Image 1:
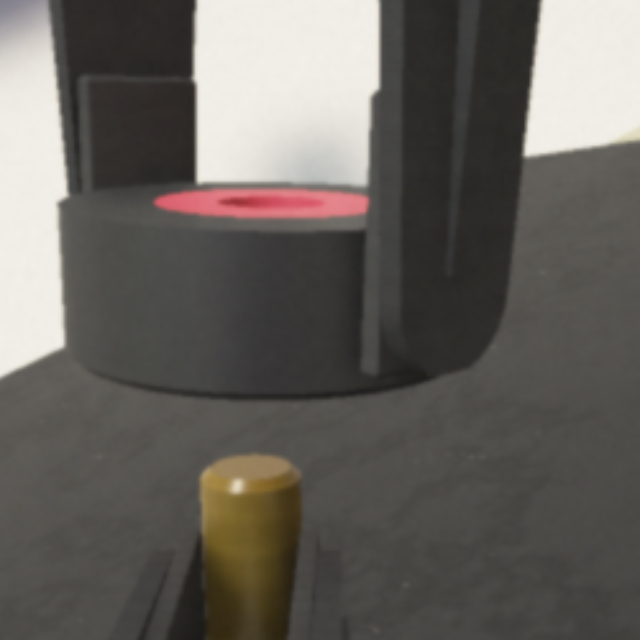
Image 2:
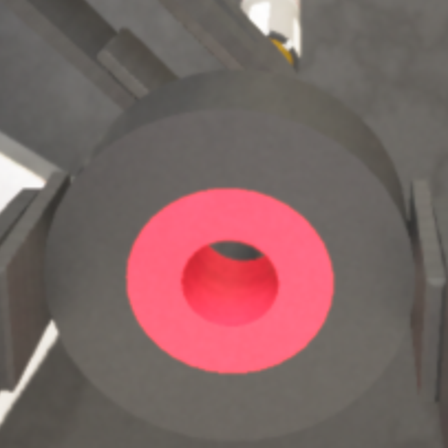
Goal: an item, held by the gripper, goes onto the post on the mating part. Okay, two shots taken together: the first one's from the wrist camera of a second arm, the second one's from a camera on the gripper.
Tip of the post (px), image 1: (250, 467)
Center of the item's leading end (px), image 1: (271, 346)
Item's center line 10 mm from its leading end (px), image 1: (271, 241)
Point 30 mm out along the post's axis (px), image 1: (242, 150)
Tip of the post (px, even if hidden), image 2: (253, 163)
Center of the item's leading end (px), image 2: (242, 222)
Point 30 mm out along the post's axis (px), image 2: (239, 288)
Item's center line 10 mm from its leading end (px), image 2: (233, 265)
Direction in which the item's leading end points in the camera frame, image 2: [-0.01, -0.27, 0.96]
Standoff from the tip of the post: 1.2 cm
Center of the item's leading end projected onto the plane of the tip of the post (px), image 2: (247, 180)
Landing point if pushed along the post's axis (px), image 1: (273, 463)

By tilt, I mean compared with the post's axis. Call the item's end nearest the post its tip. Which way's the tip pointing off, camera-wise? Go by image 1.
Away from the camera.

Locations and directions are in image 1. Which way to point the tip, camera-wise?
Toward the camera.

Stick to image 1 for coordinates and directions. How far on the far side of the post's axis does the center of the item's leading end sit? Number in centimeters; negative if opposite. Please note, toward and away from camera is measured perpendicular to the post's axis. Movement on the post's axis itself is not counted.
0.1

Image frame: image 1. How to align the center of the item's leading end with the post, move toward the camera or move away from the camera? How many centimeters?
Toward, 0.1 cm

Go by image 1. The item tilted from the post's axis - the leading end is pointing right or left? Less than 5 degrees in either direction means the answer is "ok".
ok

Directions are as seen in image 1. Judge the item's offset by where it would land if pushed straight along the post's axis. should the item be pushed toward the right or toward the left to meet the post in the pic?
toward the left

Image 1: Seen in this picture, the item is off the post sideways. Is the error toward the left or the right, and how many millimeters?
Toward the right, 2 mm
